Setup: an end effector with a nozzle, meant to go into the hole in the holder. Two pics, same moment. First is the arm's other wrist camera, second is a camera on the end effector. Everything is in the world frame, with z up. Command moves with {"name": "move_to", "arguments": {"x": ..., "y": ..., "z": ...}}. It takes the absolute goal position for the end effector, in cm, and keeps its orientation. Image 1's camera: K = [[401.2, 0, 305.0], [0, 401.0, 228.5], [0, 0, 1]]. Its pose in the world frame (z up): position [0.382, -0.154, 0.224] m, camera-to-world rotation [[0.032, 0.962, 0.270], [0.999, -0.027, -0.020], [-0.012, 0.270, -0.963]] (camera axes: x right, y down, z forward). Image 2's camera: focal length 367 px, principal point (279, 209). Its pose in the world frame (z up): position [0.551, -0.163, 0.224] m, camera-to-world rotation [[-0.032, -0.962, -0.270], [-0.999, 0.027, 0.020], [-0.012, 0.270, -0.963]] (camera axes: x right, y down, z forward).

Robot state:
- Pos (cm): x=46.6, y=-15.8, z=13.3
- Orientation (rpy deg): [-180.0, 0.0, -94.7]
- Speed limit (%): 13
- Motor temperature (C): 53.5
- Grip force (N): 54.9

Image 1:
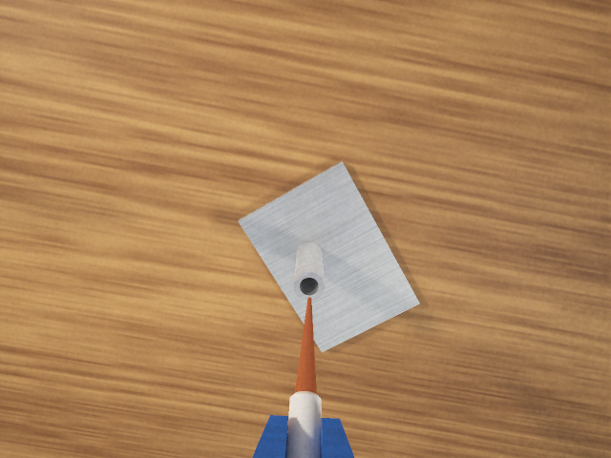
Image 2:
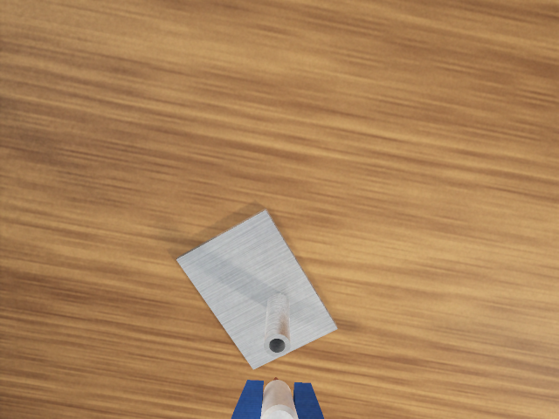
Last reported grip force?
54.9 N
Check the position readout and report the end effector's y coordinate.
-15.8
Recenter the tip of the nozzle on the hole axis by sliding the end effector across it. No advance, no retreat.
{"name": "move_to", "arguments": {"x": 46.9, "y": -15.8, "z": 13.3}}
